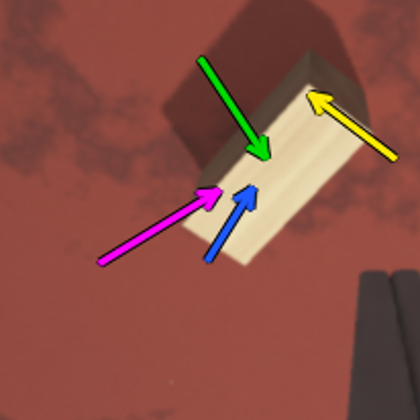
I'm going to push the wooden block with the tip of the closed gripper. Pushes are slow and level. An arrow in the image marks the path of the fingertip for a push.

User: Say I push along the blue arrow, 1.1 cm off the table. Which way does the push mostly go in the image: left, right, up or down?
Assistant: up

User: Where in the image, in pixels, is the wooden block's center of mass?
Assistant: [278, 154]

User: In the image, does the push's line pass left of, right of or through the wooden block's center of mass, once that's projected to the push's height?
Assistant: Through it

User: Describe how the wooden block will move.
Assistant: It slides along with almost no turn.
